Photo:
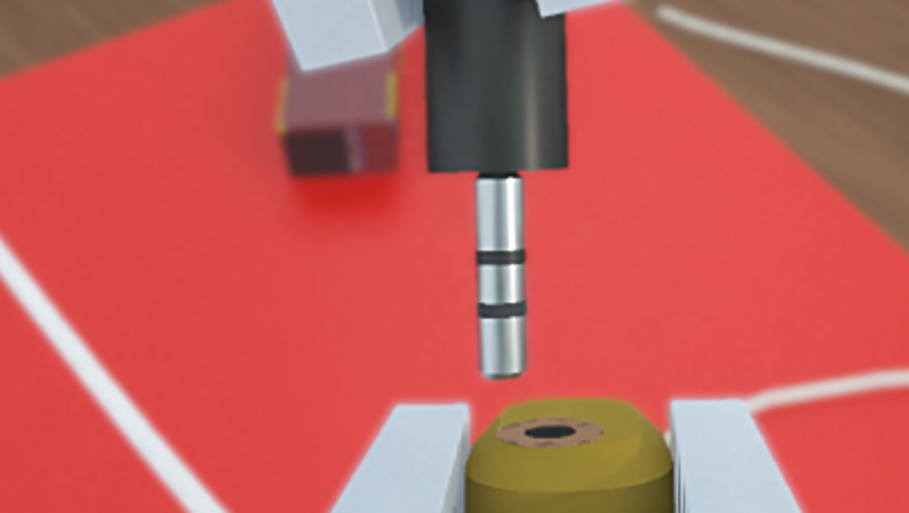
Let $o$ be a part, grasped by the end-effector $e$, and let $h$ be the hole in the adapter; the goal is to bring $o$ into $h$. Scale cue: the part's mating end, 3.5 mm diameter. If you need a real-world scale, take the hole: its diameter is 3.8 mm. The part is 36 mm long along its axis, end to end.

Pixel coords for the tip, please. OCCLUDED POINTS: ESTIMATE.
[503, 376]
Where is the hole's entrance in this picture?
[550, 432]
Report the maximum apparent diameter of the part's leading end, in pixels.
36 px
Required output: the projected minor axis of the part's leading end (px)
8 px
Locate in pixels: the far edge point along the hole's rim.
[549, 425]
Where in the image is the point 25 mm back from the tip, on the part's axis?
[495, 12]
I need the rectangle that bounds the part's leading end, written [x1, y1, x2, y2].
[485, 372, 521, 380]
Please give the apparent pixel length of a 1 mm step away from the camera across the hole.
3.6
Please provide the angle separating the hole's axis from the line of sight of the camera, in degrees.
75.6°
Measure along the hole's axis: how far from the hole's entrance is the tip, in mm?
5.0 mm
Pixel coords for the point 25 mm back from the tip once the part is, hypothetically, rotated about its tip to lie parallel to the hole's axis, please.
[498, 12]
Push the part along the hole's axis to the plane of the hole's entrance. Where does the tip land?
[504, 451]
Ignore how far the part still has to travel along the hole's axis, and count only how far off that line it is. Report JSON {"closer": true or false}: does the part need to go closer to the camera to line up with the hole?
{"closer": false}
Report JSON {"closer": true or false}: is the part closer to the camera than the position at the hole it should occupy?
{"closer": true}
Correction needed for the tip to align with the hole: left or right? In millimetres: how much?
right, 3.2 mm
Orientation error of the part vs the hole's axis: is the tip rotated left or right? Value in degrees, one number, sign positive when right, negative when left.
0.6
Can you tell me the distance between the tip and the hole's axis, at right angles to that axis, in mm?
5.6 mm
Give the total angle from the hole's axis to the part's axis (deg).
0.8°
